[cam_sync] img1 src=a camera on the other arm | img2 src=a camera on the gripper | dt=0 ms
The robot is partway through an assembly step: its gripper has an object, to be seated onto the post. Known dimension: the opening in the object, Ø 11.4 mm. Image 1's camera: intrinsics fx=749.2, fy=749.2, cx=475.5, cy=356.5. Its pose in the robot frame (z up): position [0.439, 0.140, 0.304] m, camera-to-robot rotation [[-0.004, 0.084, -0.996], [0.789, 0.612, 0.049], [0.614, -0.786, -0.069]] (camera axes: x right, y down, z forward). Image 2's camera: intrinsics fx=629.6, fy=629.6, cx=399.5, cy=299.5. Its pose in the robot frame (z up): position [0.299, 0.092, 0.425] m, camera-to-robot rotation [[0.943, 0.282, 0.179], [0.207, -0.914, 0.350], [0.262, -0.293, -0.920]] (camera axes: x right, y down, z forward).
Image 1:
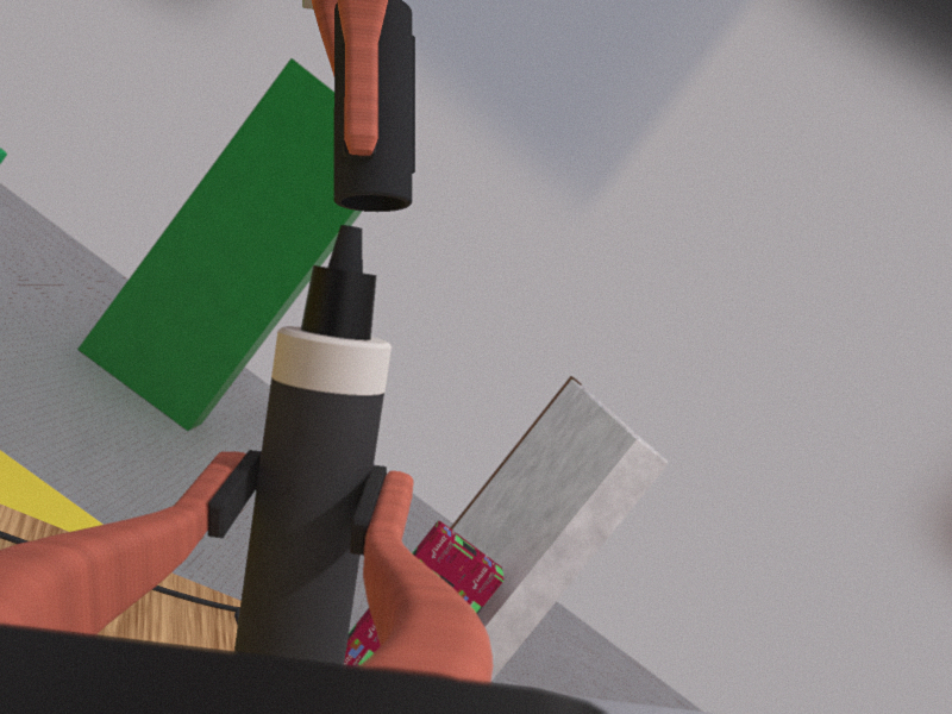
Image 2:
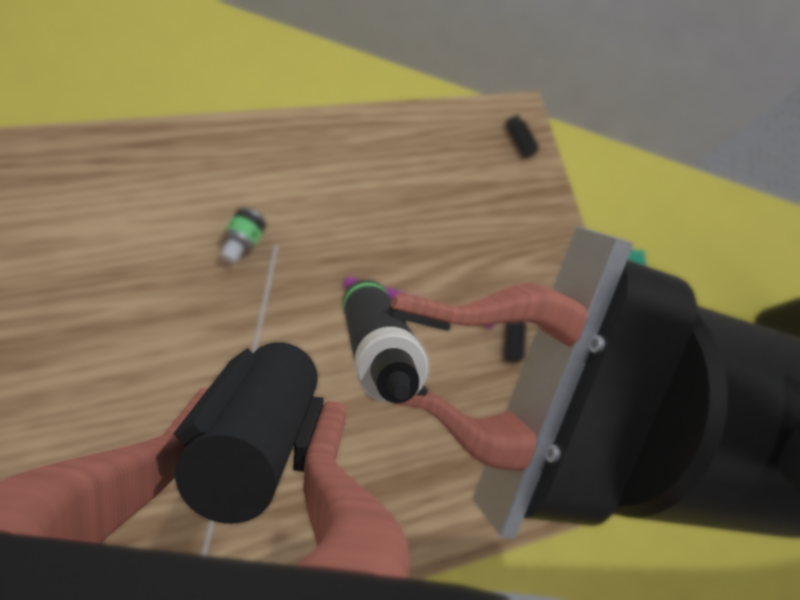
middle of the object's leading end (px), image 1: [373, 203]
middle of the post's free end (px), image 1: [351, 226]
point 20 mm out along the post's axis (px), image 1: [371, 88]
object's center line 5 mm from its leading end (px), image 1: [373, 175]
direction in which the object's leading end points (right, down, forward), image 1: [0.00, 1.00, -0.04]
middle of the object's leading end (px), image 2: [281, 375]
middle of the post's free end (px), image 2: [402, 392]
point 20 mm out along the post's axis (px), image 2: [417, 430]
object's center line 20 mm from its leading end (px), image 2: [253, 427]
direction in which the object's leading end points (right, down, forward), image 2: [0.04, -0.29, 0.95]
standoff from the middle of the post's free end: 6 mm
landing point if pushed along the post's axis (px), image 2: [283, 366]
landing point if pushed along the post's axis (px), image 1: [368, 237]
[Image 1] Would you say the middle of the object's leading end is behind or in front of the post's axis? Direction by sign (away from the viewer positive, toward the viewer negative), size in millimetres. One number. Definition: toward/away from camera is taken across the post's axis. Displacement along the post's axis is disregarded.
24
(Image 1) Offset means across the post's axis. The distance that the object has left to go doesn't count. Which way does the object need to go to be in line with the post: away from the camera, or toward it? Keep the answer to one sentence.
It needs to go toward the camera.
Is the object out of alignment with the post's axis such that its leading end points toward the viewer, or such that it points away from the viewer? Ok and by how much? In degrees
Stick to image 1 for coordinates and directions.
9° toward
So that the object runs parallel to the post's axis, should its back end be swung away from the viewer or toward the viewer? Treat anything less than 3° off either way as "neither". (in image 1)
toward
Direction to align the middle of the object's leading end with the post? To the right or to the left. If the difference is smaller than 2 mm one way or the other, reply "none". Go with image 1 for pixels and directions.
left
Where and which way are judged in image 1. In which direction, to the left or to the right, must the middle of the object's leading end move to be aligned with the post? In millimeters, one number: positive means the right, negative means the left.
-3
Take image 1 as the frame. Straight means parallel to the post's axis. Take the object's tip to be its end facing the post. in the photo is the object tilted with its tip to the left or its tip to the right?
right
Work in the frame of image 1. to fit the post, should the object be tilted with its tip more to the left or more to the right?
left
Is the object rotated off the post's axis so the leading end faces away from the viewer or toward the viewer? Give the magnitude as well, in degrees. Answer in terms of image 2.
5° toward
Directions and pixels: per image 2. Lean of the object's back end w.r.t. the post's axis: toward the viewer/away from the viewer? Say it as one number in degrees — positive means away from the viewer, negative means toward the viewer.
5
